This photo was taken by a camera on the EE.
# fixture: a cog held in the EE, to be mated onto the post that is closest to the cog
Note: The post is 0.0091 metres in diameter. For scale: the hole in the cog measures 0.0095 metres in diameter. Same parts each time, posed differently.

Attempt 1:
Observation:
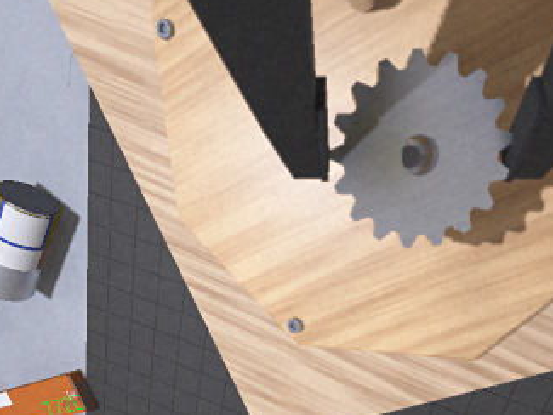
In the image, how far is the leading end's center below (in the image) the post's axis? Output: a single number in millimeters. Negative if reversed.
0.1
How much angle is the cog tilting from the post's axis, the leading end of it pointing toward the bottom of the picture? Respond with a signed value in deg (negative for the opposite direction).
-1
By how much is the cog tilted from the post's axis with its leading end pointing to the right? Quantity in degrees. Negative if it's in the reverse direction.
-17
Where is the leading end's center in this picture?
(415, 156)
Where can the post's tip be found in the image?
(409, 156)

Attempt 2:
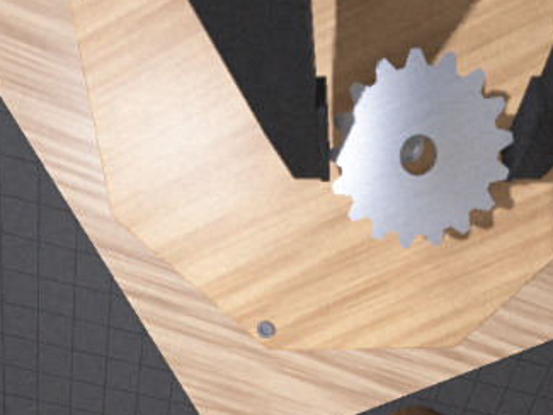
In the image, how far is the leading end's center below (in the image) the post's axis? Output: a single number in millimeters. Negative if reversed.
3.0
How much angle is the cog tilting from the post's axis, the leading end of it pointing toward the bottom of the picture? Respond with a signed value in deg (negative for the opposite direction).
0
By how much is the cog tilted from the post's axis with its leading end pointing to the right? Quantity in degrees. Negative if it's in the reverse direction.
5
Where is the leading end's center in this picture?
(416, 156)
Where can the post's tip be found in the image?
(407, 144)

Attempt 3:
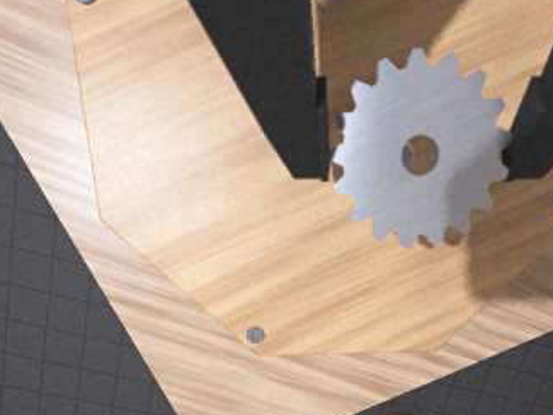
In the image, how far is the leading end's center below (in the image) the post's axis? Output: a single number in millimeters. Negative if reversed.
0.9
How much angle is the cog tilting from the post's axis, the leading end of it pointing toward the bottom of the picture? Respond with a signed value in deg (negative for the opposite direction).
-3
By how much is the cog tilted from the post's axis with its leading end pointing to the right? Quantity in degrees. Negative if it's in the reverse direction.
7
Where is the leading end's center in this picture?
(415, 156)
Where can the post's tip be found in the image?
(401, 155)

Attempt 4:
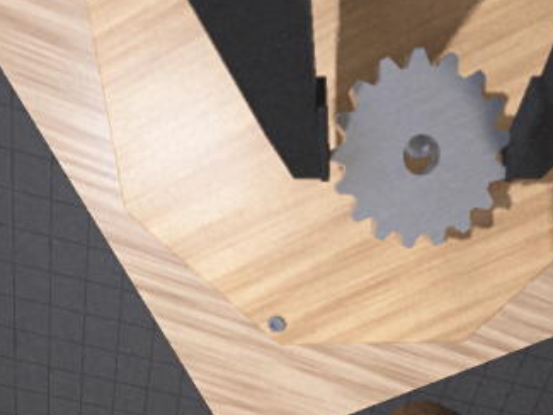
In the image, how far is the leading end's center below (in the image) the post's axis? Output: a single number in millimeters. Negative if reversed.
4.3
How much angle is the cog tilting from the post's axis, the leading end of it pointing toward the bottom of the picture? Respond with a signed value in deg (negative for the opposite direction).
0
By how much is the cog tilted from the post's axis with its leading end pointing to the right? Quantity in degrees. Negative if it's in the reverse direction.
-5
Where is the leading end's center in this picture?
(413, 156)
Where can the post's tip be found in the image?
(419, 139)

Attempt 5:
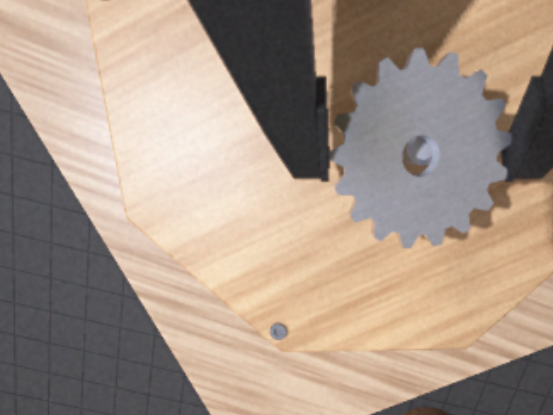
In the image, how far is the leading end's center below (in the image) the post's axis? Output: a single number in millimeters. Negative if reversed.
2.2
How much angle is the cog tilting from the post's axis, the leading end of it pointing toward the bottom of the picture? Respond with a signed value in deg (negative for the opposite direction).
-2
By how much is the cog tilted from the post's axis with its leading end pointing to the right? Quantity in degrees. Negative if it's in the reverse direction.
-2
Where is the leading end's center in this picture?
(414, 155)
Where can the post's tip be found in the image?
(424, 147)

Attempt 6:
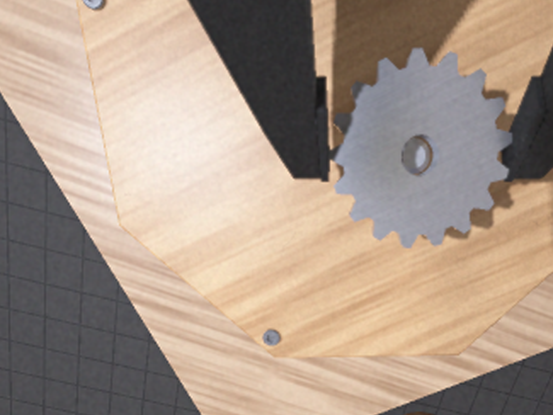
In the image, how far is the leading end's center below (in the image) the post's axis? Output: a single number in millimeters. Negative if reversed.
0.0
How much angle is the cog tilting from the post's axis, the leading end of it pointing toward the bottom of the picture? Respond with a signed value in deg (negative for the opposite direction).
0
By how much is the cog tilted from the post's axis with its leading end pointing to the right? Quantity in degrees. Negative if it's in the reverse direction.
0
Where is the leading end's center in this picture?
(415, 156)
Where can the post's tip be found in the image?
(414, 156)
